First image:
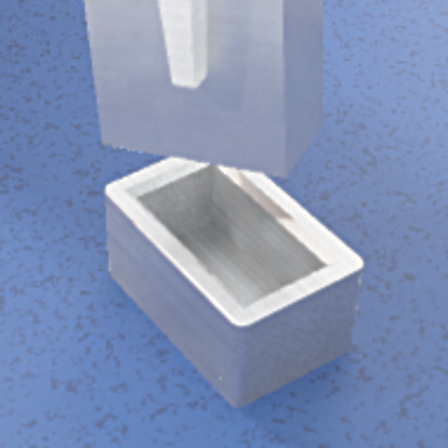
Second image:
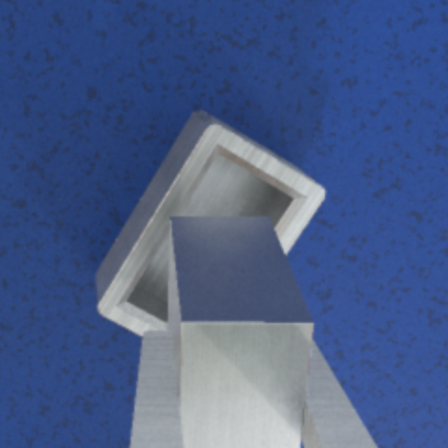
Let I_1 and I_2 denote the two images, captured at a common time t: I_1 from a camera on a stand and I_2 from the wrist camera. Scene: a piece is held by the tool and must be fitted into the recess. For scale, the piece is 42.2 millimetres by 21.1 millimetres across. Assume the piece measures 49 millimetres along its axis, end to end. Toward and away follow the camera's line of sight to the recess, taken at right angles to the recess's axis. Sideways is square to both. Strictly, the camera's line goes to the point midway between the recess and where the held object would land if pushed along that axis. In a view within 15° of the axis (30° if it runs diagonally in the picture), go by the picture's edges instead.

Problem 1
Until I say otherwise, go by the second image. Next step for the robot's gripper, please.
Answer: Swing the piece's rear end 6° right and 4° closer to the camera, pivoting on its leading end. Twist it 31° clockwise, as seen from its rear end. Shift the piece 4.1 mm right and 4.1 mm closer to the camera. Then guide it straight in.

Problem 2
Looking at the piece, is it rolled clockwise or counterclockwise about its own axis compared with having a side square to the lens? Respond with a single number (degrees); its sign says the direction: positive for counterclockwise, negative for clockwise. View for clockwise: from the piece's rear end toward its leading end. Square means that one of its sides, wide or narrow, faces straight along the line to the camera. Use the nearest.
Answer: -12
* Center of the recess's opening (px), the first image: (228, 223)
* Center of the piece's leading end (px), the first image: (211, 135)
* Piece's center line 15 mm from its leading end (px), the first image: (207, 73)
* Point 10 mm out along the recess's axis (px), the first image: (230, 189)
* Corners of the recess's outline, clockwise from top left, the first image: (135, 191), (213, 156), (329, 258), (245, 299)
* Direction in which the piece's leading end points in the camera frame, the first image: [0.13, 0.75, 0.65]
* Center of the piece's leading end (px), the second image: (214, 304)
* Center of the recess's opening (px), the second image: (209, 253)
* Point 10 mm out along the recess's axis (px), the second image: (216, 265)
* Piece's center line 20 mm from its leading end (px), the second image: (223, 349)
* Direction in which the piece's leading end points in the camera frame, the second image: [0.03, -0.43, 0.90]
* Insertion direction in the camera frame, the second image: [-0.03, -0.33, 0.94]
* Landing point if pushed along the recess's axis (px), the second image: (201, 274)
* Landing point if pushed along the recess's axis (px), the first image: (209, 212)
